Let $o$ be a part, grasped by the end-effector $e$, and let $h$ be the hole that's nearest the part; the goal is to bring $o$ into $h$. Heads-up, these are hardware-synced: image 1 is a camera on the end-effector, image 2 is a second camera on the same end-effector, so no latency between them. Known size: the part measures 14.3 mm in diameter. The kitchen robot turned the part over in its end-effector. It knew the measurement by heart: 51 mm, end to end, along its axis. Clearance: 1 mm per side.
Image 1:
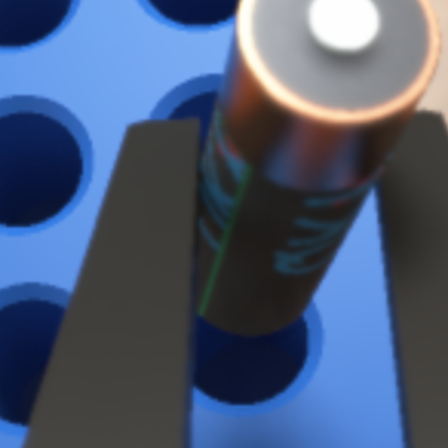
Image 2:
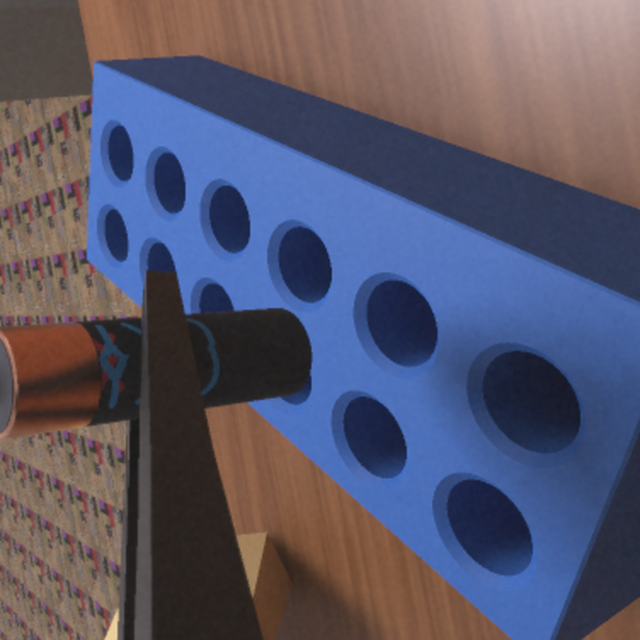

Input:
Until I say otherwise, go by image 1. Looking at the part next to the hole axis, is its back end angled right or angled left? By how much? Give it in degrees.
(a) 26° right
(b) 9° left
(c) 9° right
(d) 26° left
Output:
c
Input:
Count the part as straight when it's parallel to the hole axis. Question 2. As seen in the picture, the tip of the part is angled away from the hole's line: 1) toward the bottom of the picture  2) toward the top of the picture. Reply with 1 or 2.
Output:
1
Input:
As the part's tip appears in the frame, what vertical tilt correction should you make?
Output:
Tip tilted up
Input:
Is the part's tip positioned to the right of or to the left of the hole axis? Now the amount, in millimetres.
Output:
Right, 1.8 mm
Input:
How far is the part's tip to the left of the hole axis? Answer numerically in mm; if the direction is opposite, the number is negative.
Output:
-1.8
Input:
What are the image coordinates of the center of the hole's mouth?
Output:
(241, 337)
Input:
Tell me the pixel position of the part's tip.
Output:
(248, 270)
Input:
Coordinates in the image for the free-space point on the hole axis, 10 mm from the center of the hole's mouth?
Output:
(238, 315)
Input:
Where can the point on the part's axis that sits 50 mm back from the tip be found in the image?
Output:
(341, 27)
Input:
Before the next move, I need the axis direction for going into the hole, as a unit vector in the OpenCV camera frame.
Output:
[0.02, 0.52, 0.85]
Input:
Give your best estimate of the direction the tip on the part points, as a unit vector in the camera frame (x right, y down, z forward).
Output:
[-0.14, 0.55, 0.82]
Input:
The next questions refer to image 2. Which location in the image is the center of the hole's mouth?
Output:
(393, 325)
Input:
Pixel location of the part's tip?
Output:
(282, 351)
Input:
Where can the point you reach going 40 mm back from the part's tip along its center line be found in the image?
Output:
(62, 375)
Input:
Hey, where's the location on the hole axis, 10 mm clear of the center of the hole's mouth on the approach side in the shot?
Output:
(354, 338)
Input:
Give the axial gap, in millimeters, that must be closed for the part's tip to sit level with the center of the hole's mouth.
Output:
26.7 mm
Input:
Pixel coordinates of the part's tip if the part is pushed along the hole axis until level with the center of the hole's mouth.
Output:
(395, 316)
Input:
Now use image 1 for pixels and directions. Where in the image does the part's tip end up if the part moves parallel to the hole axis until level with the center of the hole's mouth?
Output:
(256, 335)
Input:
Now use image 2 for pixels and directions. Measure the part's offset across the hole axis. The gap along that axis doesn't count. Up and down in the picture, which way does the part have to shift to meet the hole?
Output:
Down
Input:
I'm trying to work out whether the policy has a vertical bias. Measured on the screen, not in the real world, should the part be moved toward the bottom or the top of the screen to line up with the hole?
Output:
Bottom
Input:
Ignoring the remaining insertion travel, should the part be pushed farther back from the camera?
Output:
Yes.
